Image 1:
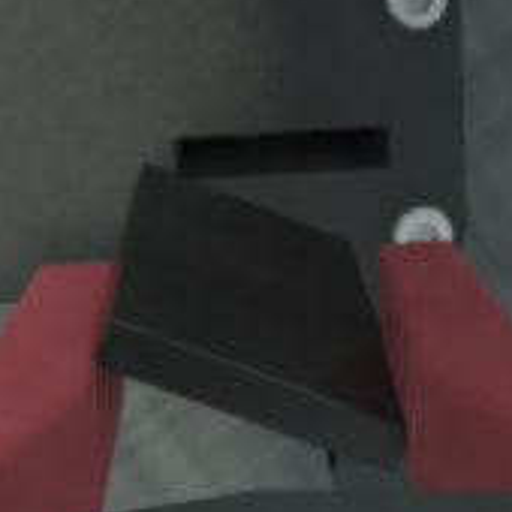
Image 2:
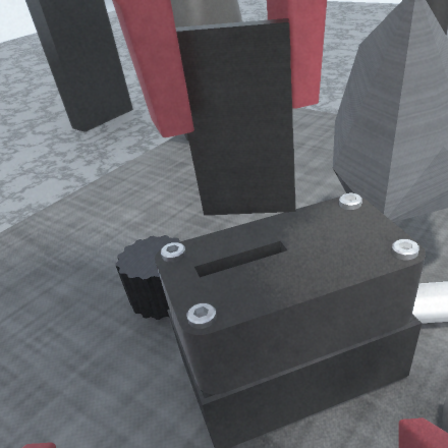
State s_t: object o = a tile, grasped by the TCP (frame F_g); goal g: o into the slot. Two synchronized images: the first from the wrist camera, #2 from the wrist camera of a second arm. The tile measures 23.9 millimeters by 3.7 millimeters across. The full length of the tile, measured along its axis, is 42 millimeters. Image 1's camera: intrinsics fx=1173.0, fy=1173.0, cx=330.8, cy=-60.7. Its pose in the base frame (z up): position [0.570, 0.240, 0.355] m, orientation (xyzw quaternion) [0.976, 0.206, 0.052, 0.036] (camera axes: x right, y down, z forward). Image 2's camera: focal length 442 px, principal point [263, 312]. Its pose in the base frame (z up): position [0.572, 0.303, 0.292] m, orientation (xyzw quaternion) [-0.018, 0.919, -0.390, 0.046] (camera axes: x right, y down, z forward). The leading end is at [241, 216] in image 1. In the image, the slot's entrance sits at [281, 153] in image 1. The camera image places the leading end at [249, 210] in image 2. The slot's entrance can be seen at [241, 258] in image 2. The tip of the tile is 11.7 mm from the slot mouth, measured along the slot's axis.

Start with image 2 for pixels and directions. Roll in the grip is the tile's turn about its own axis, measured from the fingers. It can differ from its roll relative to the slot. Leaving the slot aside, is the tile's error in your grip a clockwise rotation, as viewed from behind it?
Yes
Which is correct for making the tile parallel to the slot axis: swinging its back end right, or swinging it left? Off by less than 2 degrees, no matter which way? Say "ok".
ok
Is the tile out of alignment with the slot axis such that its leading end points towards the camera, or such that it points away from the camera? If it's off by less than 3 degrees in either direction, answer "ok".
ok
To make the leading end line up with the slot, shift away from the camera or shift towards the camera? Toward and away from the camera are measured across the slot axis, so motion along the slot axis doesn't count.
Towards
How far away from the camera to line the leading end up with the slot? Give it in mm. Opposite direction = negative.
-5
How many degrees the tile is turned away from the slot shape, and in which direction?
25.3° clockwise
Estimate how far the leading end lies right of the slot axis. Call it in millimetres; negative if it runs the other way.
4
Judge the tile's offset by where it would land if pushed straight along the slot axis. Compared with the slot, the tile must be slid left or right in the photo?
Left
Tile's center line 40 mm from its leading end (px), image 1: [254, 388]
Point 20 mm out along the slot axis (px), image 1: [290, 207]
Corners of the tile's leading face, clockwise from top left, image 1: [143, 160], [349, 240], [336, 271], [130, 192]
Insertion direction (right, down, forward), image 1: [-0.09, -0.09, 0.99]
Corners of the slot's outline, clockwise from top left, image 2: [194, 266], [280, 241], [287, 250], [199, 277]
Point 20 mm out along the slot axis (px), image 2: [232, 191]
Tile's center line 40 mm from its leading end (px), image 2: [229, 33]
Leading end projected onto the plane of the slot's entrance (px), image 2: [253, 247]
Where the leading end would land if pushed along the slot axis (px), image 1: [240, 184]
